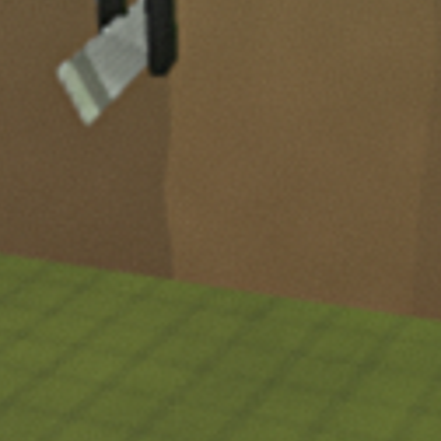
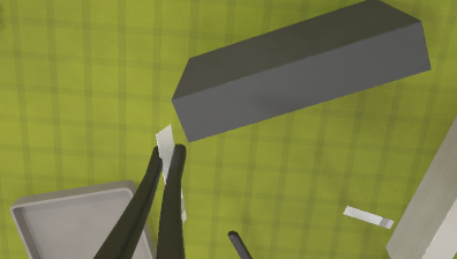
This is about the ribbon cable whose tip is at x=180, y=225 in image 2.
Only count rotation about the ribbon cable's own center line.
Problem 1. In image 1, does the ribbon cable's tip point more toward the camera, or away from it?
Toward

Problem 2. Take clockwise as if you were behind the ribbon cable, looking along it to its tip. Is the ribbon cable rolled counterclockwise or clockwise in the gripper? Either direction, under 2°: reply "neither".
Clockwise

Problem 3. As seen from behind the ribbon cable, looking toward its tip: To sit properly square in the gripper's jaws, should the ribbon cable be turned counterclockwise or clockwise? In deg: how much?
Counterclockwise, 28°

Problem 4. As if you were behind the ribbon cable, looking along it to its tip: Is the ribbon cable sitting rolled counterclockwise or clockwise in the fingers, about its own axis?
Clockwise
